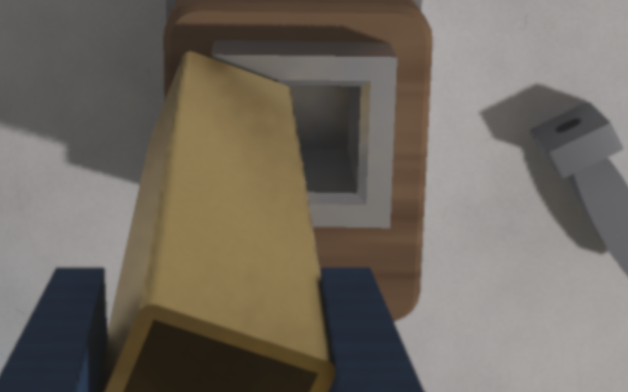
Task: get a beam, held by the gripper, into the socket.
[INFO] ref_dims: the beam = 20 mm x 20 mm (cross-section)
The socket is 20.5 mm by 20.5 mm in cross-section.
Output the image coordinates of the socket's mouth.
x=302, y=142
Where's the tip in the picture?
x=219, y=118
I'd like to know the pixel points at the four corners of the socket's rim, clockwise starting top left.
x=244, y=87, x=362, y=88, x=358, y=197, x=244, y=195
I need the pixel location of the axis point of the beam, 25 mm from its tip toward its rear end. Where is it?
x=215, y=194
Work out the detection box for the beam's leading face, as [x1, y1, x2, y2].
[146, 49, 293, 185]
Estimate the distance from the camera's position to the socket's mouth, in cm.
14.9 cm
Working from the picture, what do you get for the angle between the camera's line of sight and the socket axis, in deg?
24
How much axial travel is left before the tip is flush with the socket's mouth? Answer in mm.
1.5 mm
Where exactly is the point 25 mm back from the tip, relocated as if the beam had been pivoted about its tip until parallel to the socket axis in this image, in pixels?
x=209, y=186
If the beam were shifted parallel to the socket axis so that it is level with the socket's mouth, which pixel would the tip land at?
x=219, y=115
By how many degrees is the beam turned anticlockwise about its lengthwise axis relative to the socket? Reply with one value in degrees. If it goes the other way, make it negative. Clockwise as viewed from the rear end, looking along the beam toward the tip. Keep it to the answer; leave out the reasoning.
-21
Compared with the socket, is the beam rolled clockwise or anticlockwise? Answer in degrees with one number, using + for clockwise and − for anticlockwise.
+21
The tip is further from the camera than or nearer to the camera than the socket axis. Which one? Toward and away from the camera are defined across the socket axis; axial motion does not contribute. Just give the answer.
nearer
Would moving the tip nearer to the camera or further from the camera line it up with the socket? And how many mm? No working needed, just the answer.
4.7 mm further
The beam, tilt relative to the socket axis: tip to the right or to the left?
left
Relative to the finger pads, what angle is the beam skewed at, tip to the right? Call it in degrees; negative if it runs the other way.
0
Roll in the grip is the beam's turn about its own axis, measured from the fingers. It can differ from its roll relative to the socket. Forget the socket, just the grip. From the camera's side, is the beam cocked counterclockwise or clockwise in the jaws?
clockwise
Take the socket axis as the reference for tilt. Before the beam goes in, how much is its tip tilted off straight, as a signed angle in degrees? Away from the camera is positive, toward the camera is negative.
-3°
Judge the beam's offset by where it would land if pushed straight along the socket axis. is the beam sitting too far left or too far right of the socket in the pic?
too far left
